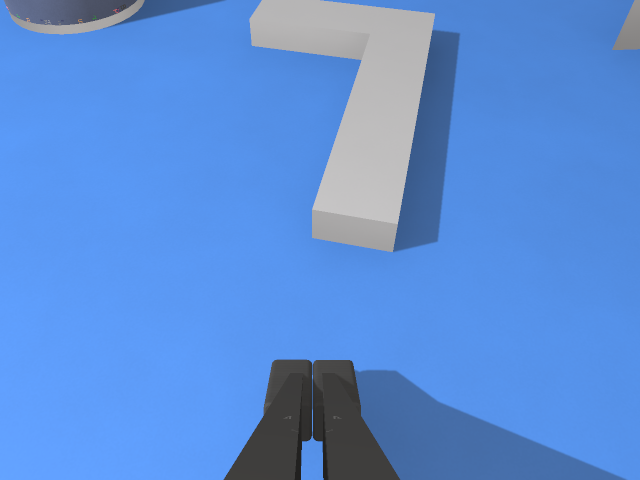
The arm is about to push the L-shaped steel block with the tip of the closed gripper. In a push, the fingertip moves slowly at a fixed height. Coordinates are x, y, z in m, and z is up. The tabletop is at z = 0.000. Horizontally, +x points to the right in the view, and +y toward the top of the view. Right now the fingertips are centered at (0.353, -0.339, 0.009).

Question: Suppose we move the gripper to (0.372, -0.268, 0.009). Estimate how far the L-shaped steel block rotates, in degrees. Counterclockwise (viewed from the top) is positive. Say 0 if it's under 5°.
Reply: 0

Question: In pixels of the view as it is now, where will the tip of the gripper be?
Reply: (364, 196)

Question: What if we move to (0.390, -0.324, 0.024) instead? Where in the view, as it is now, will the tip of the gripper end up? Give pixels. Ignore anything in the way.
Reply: (449, 299)
